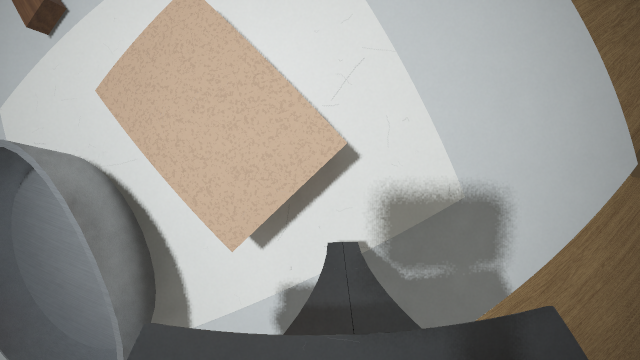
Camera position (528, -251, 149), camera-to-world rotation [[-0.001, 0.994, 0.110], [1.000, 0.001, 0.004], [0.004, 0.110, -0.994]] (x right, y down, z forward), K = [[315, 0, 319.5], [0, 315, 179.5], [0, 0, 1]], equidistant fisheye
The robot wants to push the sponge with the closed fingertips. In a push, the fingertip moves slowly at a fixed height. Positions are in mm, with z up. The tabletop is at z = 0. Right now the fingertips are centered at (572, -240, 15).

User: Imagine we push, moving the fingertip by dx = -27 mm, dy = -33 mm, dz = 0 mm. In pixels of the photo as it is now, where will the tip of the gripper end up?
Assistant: (266, 185)

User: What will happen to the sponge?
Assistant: It slides along with almost no turn.

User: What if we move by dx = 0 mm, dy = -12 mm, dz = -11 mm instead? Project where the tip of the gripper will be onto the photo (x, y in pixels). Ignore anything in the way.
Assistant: (315, 239)

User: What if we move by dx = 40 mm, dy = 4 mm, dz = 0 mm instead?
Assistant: (347, 321)
